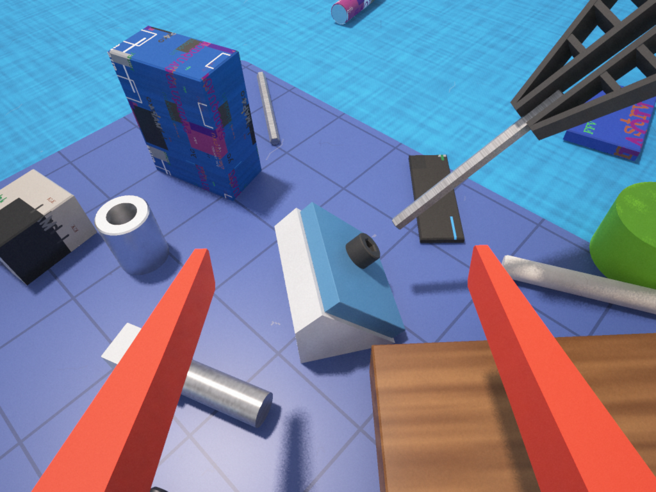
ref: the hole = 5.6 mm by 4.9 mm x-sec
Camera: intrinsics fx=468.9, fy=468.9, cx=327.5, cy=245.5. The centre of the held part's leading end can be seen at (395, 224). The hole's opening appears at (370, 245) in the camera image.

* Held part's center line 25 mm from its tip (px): (452, 180)
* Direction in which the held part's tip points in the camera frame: [-0.71, 0.58, 0.41]
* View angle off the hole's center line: 69°
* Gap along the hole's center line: 12 mm
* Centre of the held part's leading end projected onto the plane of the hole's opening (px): (369, 243)
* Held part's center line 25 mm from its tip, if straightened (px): (453, 182)
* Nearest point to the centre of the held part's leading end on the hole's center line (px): (397, 226)
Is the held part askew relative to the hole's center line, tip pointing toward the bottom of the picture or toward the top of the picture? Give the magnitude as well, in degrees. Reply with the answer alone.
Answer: 2° down
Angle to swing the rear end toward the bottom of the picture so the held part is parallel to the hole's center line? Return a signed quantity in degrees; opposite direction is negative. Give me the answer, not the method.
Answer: 2
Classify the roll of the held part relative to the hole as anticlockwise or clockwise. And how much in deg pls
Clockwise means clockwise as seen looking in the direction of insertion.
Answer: Hard to tell from this view: somewhere between 7° anticlockwise and 40° anticlockwise. I'd look again from closer, or from another side.
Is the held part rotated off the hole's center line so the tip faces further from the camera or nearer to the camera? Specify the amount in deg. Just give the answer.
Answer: 1° nearer
